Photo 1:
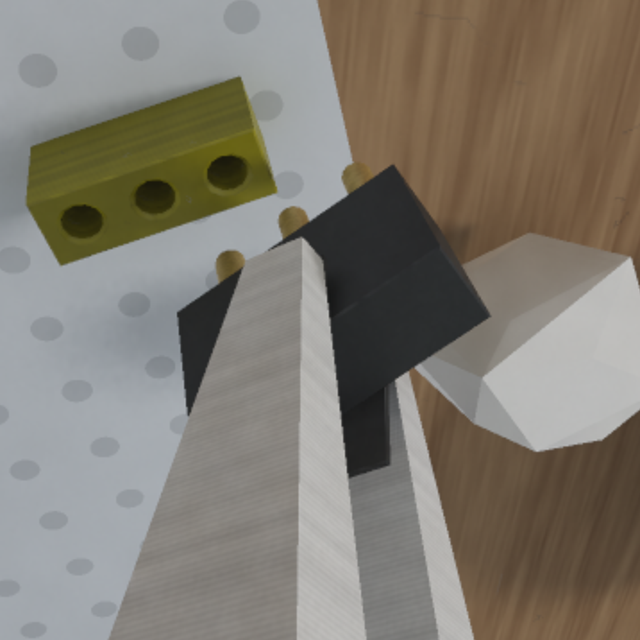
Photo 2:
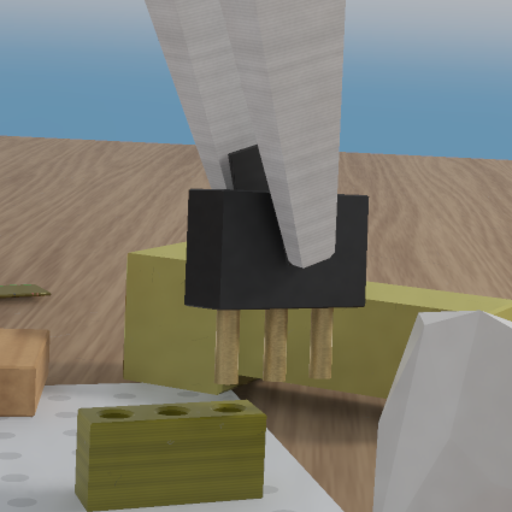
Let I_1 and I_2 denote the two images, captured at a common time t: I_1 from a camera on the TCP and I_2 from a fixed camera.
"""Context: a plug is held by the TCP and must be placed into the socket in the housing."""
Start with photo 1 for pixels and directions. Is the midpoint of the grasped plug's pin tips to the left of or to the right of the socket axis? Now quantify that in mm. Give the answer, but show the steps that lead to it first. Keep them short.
Leading end at (293, 219), socket at (155, 199)
Gap along the axis ≈ 7.2 mm
Pushed straight in, it lands at (285, 194)
Its miss has a component of 129.4 px right
Scale that way ≈ 6.34 px/mm
Offset = 129.4 / 6.34 = 20.4 mm
Final answer: right, 20.4 mm

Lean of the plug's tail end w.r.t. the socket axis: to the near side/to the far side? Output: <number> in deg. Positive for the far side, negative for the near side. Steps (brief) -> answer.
If it were straight, the plug would be seen about 35° from end-on
It's seen about 29° from end-on
Its tail end leans 35 - 29 = 6° to the near side, so its leading end points to the far side
Final answer: -6

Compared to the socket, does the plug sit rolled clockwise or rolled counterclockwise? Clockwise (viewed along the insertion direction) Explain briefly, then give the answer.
Across its leading end, its midline runs from (219, 270) to (368, 168)
Matched to the socket, that would run from (206, 250) to (378, 189)
So it's rolled about 17° counterclockwise
Final answer: counterclockwise

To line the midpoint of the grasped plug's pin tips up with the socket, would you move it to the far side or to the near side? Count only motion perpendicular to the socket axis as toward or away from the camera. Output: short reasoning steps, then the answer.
Photo 1: leading end at (293, 219), socket at (155, 199)
Photo 2: leading end at (274, 380), socket at (172, 410)
Let g be the gap along the axis, d the offset away from photo 1's camera, and s the offset to the right in photo 1
s ≈ 20.4 mm
In photo 1 it looks 4.9 mm out along the axis: 0.54 g + 0.83 d - 0.09 s = 4.9
In photo 2 it looks 6.6 mm out along the axis: 0.97 g - 0.25 d + 0.02 s = 6.6
Solving: g = 7.3 mm, d = 3.4 mm
Final answer: near side
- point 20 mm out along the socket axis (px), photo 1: (162, 276)
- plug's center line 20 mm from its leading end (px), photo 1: (314, 285)
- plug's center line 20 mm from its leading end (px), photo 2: (277, 284)
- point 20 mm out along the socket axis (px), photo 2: (176, 316)
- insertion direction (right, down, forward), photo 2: [-0.05, 0.99, 0.09]
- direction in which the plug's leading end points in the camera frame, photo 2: [-0.03, 1.00, -0.03]
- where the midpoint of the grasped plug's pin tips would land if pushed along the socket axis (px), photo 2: (272, 414)
